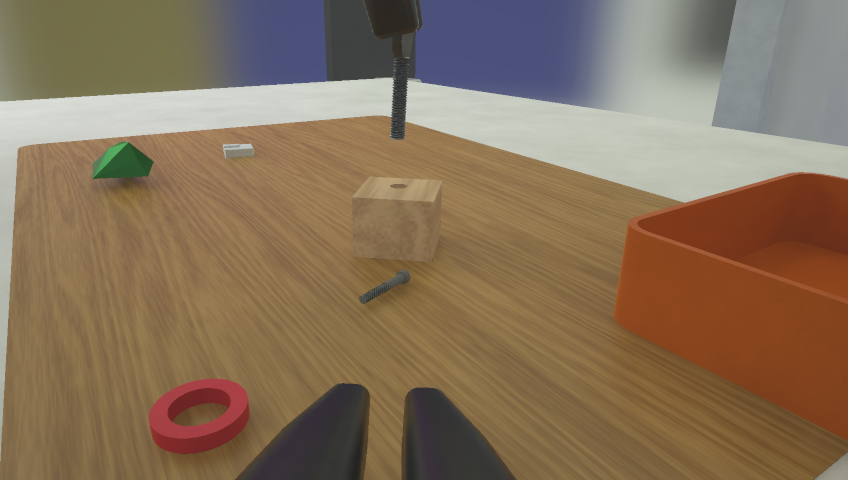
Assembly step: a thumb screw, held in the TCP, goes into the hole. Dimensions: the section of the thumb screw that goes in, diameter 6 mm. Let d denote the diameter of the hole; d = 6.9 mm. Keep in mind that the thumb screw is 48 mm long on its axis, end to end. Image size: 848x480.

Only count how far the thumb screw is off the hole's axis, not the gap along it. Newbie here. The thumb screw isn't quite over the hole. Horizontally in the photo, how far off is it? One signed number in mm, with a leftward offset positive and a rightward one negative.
+0.6 mm
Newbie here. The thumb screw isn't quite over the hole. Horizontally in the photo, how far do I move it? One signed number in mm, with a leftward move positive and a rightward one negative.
-0.6 mm
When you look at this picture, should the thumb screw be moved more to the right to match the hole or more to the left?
right
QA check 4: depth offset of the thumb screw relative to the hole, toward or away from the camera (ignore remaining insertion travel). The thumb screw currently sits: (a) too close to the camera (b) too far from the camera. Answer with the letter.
b
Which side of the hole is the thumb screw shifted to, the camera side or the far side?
The far side, 3.1 mm.
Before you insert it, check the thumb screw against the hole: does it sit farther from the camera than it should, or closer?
Farther
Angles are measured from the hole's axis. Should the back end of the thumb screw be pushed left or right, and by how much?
Left, 3°
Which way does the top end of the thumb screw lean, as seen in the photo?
Right
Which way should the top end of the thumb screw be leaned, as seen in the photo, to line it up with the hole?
Left
